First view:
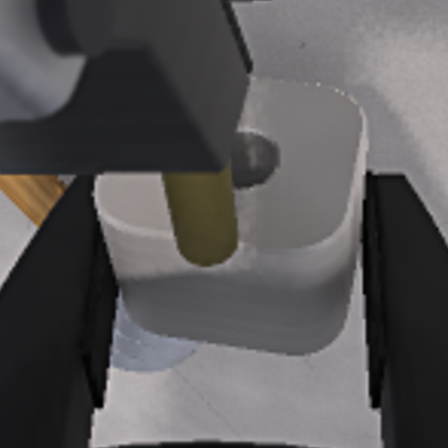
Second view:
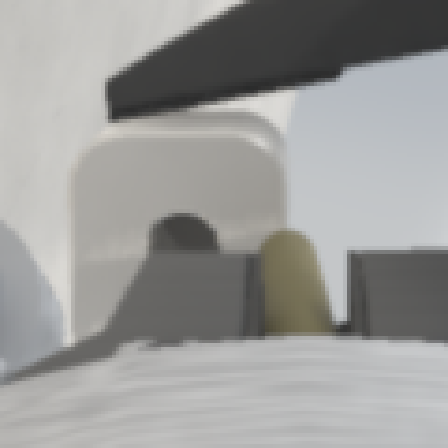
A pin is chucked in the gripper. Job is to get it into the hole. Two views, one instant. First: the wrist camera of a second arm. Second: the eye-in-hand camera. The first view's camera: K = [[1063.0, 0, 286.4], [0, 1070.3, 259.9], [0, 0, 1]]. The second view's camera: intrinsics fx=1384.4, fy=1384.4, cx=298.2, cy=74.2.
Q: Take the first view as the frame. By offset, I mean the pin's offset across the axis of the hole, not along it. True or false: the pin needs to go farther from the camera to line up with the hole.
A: True

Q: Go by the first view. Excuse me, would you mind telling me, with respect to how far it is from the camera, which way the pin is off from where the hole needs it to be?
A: Too near the camera

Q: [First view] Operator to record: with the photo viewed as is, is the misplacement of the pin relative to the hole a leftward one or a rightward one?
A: Leftward
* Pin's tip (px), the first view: (207, 239)
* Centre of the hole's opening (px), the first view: (241, 157)
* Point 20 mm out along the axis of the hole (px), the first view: (229, 20)
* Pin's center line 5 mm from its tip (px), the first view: (203, 212)
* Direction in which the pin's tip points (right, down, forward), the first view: [0.03, 0.52, 0.85]
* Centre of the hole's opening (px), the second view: (182, 249)
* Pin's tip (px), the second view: (287, 259)
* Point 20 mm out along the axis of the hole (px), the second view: (164, 292)
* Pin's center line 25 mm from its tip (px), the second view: (296, 317)
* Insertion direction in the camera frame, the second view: [0.00, -0.08, 1.00]
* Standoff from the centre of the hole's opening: 0.3 mm
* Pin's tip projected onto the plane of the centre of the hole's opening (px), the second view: (287, 258)
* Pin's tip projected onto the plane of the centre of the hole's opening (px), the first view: (208, 241)

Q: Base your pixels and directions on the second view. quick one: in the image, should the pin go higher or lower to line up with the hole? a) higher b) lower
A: a

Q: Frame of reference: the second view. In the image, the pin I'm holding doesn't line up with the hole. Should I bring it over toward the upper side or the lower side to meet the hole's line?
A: upper
